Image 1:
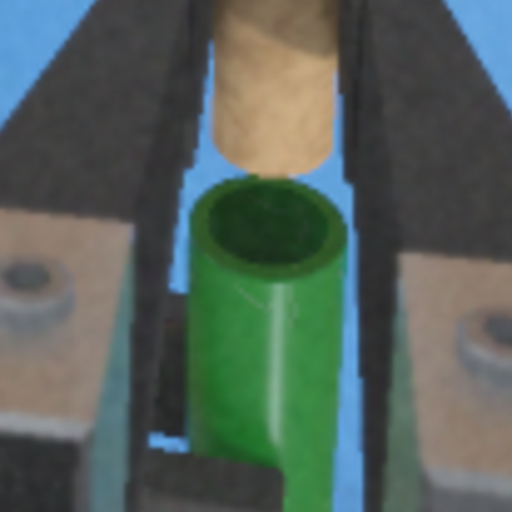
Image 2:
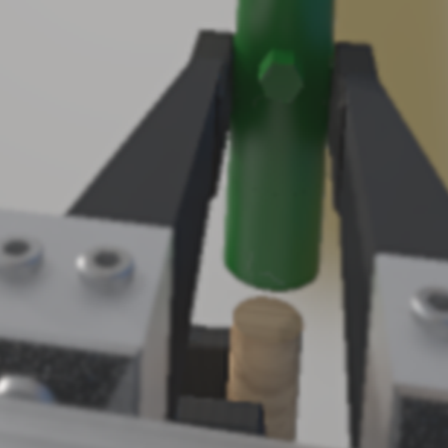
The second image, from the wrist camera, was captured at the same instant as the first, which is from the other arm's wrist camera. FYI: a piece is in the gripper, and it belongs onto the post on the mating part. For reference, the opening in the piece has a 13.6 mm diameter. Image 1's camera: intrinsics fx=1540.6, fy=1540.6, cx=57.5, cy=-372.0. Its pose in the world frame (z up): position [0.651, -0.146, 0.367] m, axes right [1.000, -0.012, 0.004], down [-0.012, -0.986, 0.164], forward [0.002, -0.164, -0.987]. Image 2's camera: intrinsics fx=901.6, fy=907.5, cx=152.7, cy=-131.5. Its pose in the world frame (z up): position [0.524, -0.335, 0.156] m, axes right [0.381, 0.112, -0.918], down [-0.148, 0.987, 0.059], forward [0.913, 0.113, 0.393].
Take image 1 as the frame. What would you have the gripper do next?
It's lined up and straight, so push it straight on.
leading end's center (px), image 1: x=267, y=224
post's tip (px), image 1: x=271, y=138
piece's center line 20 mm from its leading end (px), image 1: x=263, y=365
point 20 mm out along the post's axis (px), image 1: x=266, y=285
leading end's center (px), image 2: x=271, y=263
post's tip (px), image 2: x=267, y=318
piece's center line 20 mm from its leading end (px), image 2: x=276, y=162
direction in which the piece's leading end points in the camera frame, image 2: [-0.03, 0.99, 0.17]
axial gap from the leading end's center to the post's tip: 11.5 mm
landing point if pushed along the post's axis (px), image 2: x=267, y=319
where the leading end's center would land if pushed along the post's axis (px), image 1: x=271, y=138
